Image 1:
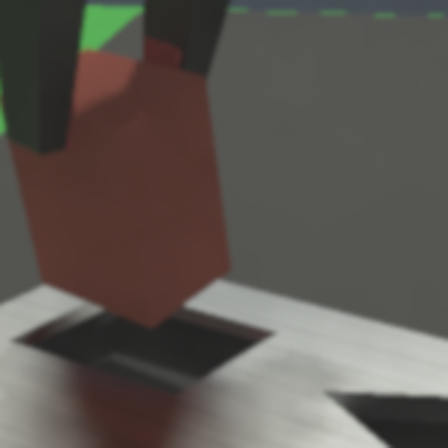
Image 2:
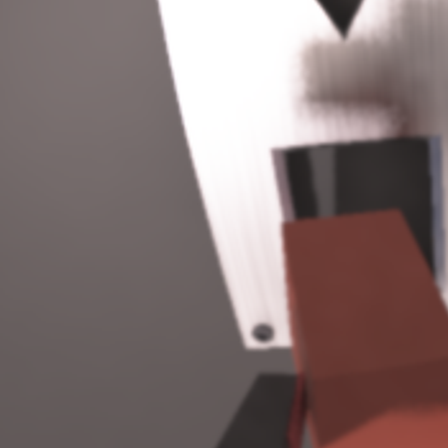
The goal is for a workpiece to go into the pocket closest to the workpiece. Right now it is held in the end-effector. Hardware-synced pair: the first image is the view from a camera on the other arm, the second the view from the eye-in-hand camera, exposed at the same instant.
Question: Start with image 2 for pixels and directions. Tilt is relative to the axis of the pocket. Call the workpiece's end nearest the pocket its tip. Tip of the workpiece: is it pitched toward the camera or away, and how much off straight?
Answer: Away, 2°
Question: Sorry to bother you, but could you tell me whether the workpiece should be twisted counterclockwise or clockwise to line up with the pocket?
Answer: Counterclockwise
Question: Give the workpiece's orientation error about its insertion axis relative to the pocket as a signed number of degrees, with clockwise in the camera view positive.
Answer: 6°
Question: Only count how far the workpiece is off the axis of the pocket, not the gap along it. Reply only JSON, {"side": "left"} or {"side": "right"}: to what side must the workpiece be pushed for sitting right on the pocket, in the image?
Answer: {"side": "right"}
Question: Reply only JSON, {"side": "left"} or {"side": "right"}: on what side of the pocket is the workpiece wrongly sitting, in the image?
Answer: {"side": "left"}
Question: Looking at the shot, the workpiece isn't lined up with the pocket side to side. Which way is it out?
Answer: Left
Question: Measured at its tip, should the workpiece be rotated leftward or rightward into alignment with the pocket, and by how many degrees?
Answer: Rightward, 12°
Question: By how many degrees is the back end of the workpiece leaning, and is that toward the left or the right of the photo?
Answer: 12°, toward the right.
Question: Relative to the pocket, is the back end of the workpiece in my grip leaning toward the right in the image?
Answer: Yes
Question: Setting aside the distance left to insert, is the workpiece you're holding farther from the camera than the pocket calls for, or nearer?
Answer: Farther
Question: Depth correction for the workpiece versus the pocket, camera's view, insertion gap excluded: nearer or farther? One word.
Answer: nearer
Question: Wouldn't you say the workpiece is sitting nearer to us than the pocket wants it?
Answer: No
